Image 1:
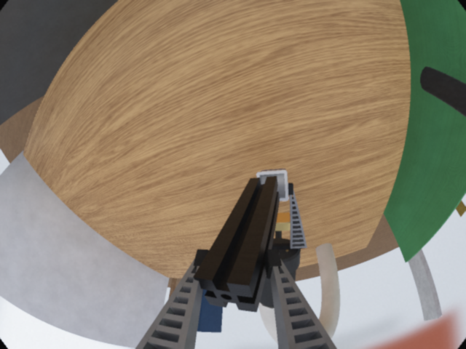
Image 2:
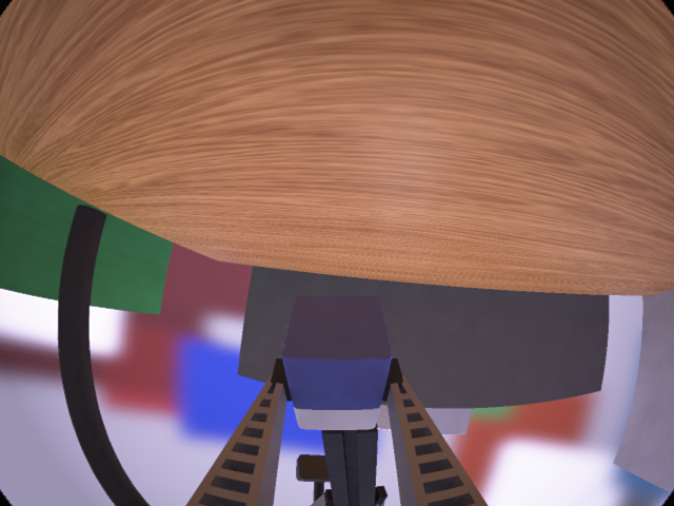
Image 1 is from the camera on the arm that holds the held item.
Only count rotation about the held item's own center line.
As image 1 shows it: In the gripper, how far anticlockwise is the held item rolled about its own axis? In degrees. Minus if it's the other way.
11.8

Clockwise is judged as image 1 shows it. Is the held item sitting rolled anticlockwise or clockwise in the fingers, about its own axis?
Anticlockwise

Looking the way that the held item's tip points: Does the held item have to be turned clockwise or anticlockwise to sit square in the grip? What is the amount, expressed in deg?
11.8 deg clockwise

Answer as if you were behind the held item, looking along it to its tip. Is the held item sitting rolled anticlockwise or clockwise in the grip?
Anticlockwise
